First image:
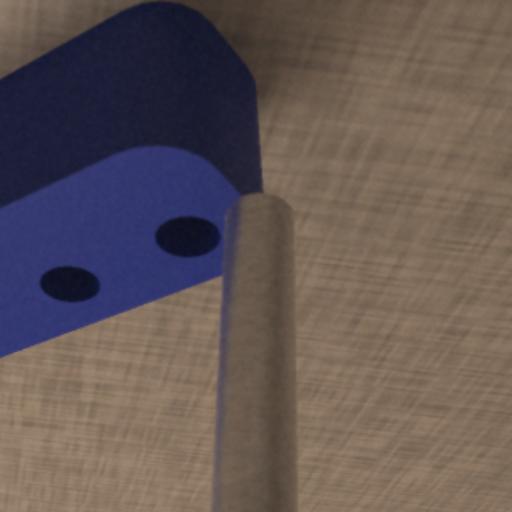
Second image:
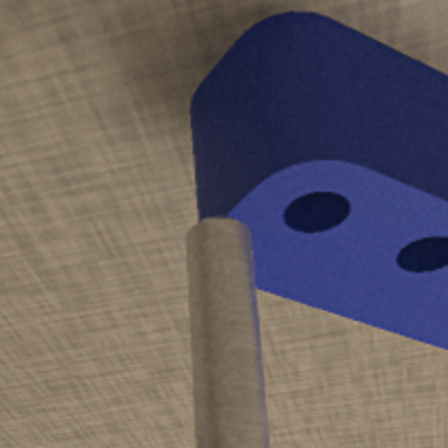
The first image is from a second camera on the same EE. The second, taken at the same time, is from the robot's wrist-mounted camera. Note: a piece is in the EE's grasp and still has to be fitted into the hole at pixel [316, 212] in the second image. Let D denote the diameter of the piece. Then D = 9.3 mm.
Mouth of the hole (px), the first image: [187, 237]
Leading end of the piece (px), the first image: [260, 210]
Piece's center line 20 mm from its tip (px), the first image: [257, 328]
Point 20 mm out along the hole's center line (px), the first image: [188, 350]
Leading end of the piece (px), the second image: [217, 229]
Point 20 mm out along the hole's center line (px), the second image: [336, 327]
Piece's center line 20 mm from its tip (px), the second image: [226, 356]
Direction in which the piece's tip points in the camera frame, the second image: [0.01, -0.88, 0.48]
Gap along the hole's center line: 5.1 mm
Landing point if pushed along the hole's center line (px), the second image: [214, 201]
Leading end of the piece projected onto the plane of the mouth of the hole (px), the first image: [258, 182]

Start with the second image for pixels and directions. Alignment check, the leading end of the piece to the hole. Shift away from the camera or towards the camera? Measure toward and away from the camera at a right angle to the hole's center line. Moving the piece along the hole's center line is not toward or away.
Away

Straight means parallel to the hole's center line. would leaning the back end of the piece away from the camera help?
no

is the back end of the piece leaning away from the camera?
yes

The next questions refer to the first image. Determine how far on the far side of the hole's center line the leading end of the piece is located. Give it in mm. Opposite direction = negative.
-11.6

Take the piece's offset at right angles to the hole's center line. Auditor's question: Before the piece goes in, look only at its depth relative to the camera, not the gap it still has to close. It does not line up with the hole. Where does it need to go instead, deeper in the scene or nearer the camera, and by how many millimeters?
Deeper in the scene, 11.6 mm

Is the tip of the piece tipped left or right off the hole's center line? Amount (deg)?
4 degrees right

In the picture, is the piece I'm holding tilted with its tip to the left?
No
